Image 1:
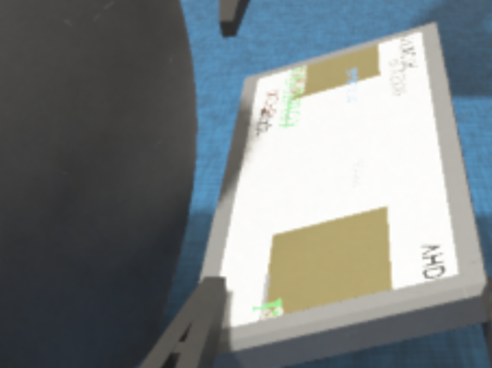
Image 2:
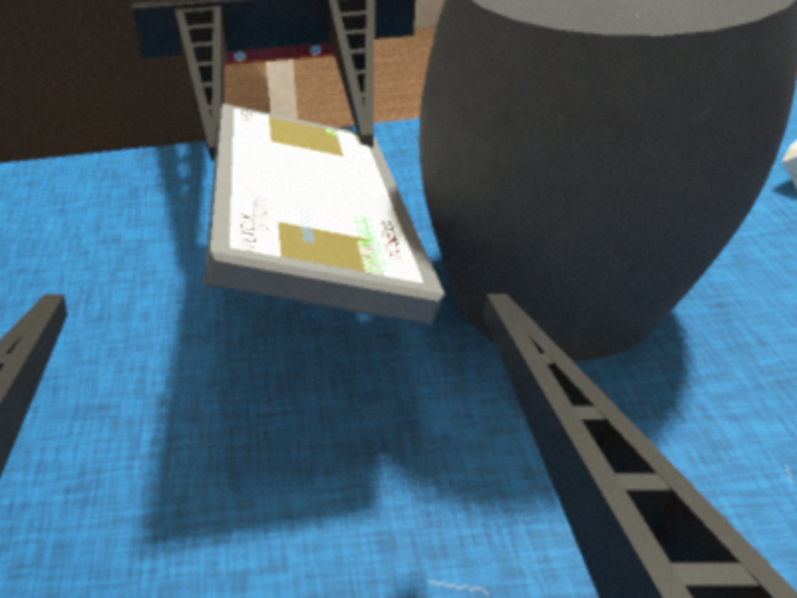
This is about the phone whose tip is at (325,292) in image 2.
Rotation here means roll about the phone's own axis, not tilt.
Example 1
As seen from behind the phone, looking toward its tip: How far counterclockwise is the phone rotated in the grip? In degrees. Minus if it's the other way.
17
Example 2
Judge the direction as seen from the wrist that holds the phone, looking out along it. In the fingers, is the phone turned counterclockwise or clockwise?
counterclockwise
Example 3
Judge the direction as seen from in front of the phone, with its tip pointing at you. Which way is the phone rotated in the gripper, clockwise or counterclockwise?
clockwise
